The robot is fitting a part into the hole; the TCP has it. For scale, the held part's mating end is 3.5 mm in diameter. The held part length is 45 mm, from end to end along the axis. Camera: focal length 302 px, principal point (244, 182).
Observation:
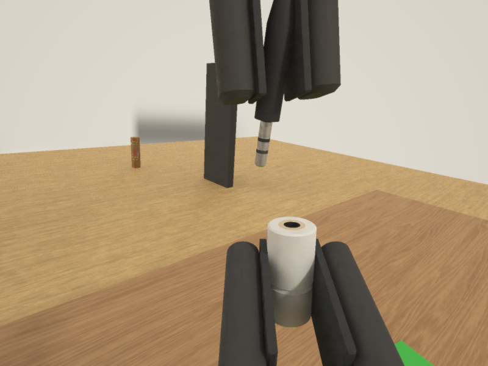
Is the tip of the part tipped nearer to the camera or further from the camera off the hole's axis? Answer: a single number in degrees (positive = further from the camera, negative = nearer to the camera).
+7
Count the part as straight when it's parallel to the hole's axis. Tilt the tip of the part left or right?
Right
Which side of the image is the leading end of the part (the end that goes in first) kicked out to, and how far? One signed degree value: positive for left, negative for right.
8°
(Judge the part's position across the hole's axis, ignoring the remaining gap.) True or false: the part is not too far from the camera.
False
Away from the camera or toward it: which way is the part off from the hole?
away
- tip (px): (260, 165)
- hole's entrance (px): (291, 224)
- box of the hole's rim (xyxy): [283, 221, 300, 228]
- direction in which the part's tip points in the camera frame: [-0.12, 0.92, 0.38]
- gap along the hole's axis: 12.1 mm
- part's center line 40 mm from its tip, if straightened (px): (262, 18)
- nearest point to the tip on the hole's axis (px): (293, 179)
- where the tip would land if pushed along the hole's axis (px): (259, 203)
